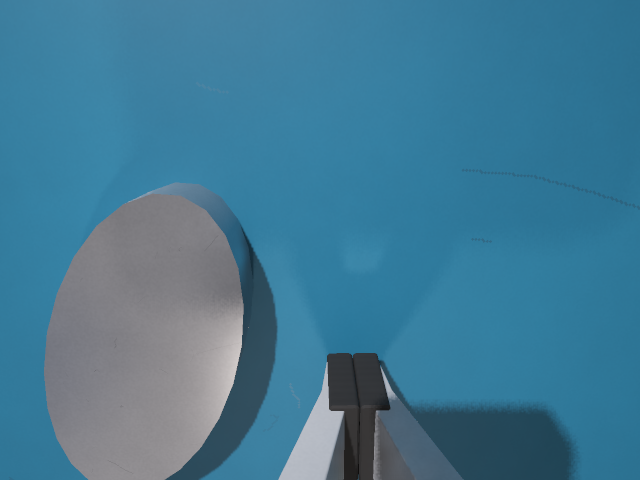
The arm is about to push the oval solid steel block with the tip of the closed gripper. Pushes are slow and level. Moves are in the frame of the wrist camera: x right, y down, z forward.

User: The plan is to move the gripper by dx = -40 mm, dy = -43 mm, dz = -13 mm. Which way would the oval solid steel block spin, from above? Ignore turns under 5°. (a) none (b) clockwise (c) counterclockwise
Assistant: c
